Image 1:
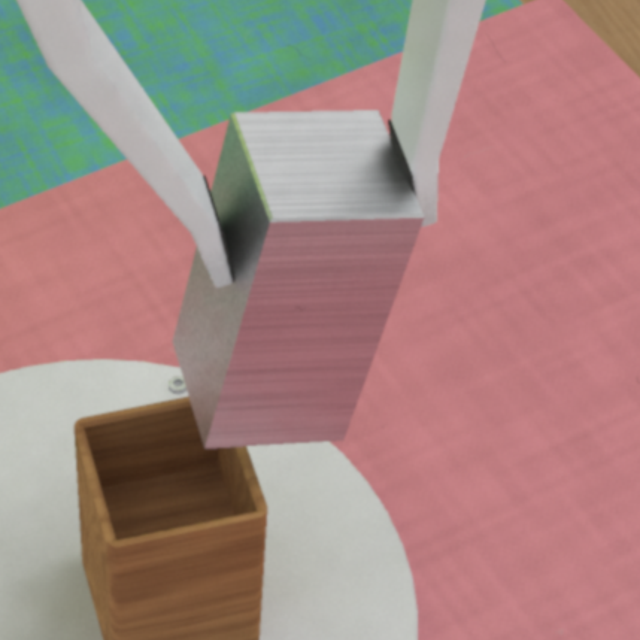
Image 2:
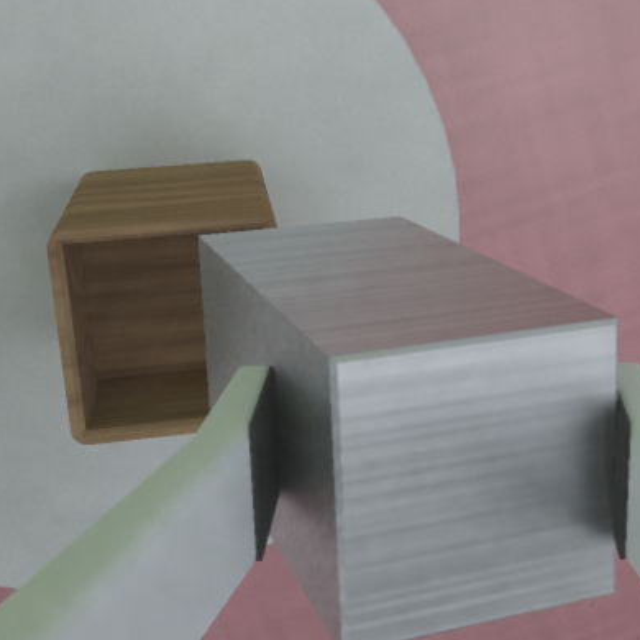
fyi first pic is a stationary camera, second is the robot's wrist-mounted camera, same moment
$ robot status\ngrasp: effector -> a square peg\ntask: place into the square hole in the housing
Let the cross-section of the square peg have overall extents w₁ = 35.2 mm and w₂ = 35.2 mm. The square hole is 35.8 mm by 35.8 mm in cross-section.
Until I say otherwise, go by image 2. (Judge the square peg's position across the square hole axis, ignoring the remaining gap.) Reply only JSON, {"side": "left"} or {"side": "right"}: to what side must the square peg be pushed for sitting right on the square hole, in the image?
{"side": "left"}
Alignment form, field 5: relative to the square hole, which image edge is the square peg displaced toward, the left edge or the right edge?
Right edge
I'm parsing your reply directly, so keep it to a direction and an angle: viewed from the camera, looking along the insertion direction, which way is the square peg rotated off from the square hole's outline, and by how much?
clockwise 1.7°
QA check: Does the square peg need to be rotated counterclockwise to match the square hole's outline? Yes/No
Yes
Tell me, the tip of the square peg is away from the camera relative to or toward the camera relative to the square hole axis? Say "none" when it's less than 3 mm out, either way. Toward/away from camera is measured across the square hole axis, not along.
toward
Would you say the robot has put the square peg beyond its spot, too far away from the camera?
No
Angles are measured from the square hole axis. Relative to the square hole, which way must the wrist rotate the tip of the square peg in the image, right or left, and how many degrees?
Right, 11.0 degrees
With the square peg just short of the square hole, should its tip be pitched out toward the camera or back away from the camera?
Out toward the camera
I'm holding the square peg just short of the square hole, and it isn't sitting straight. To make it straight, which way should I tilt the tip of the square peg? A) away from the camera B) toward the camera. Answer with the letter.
B
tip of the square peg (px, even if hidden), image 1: (256, 392)
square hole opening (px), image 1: (169, 466)
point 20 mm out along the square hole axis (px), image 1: (168, 417)
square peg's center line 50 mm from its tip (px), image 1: (301, 245)
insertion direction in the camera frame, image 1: [0.04, 0.61, 0.79]
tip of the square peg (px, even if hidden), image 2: (305, 325)
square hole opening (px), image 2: (173, 331)
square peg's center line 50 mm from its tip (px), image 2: (407, 416)
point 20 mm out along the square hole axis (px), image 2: (171, 367)
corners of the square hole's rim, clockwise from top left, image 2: (61, 245), (263, 228), (278, 411), (85, 432)
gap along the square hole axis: 17 mm
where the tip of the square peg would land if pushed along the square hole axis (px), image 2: (297, 297)
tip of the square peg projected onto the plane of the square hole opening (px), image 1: (254, 435)
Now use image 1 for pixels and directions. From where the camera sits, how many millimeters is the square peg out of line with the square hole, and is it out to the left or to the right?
21 mm, to the right
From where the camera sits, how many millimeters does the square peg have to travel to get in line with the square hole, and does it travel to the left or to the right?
21 mm, to the left
